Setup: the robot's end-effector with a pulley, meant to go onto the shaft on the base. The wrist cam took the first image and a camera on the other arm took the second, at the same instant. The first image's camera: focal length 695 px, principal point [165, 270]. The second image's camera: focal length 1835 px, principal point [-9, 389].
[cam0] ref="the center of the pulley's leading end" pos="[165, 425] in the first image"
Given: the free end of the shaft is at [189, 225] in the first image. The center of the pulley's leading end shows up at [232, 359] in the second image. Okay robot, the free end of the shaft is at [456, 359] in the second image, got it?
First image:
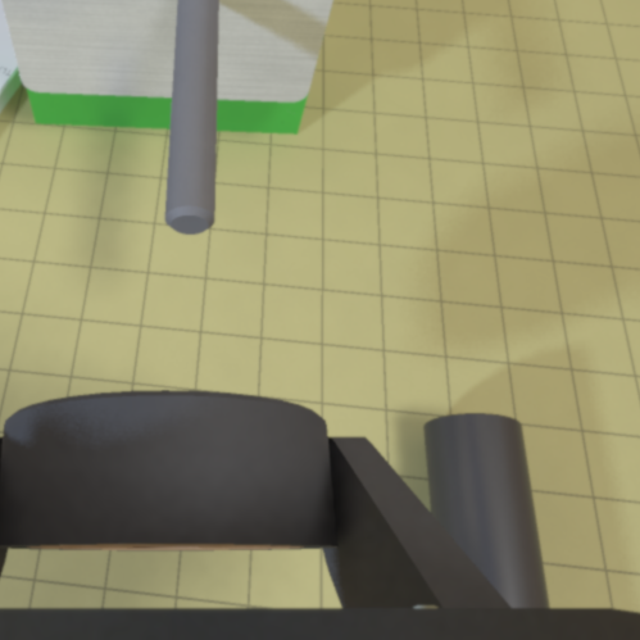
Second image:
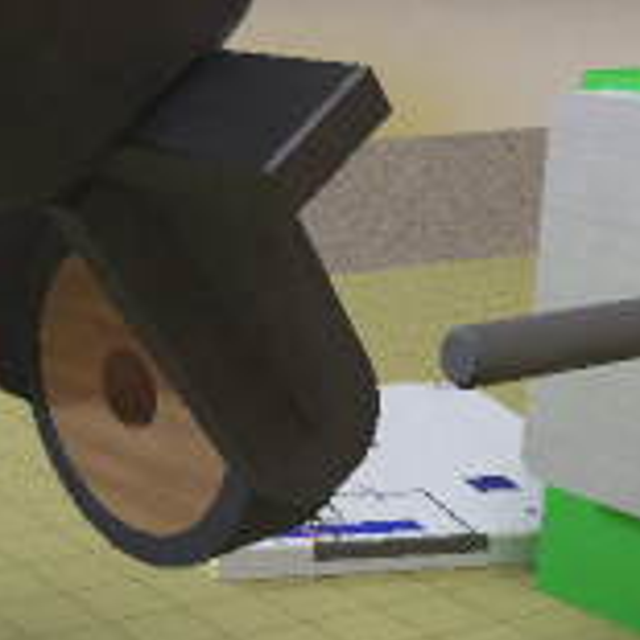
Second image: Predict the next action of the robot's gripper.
Tilt the pulley's back end 5.5° up in the image, pivoting on its leading end. Move the pulley 4.9 mm down in the image and 0.9 mm closer to the camera. Then guide it straight on.
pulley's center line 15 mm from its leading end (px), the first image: [165, 535]
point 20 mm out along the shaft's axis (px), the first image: [185, 330]
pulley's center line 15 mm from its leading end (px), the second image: [138, 385]
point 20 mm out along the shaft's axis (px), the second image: [344, 378]
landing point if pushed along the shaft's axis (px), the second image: [445, 325]
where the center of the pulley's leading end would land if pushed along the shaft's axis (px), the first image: [176, 211]
